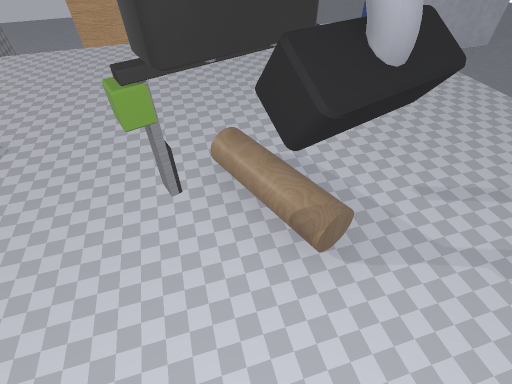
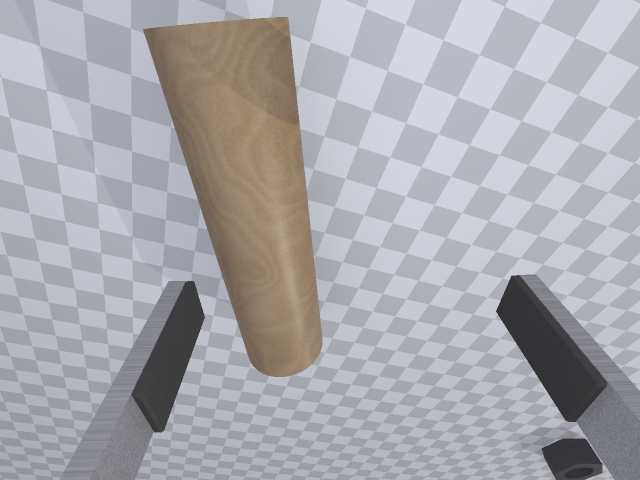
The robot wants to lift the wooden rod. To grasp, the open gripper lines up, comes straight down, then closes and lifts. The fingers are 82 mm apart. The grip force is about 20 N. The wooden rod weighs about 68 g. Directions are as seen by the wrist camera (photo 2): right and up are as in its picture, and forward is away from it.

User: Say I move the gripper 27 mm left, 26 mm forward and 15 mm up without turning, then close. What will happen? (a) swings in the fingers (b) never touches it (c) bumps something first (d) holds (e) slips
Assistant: d

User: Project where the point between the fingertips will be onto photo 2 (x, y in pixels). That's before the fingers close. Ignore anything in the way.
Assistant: [267, 240]
